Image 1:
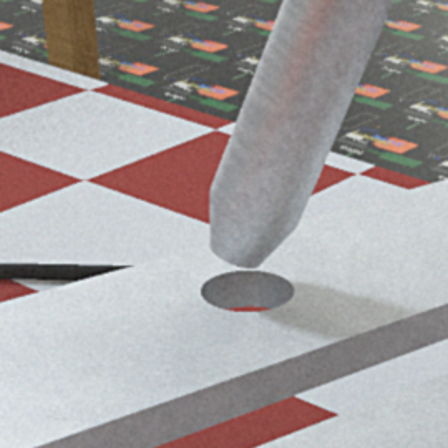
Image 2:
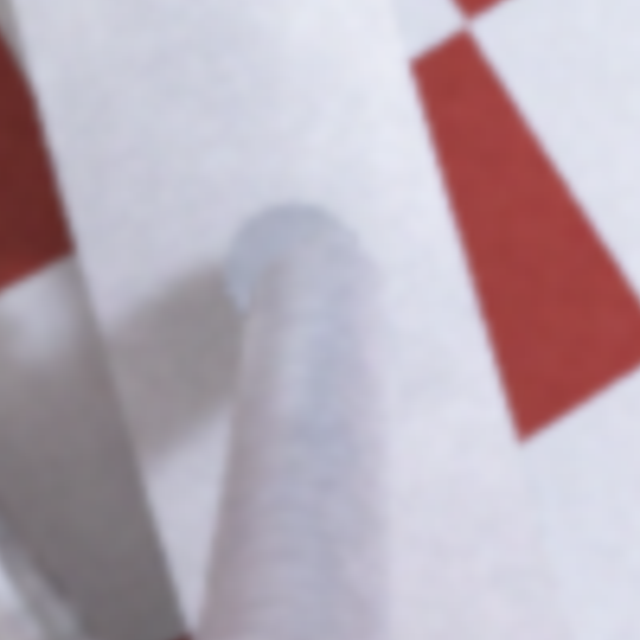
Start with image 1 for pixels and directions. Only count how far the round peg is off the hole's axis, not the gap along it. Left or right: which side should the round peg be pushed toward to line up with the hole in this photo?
right
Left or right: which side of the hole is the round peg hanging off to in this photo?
left
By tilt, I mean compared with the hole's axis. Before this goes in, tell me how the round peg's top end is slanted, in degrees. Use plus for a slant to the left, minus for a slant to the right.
-21.9°
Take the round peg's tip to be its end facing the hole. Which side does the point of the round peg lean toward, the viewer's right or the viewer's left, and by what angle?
The viewer's left, 21.9°
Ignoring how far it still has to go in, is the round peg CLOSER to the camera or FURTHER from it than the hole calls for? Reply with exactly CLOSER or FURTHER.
FURTHER
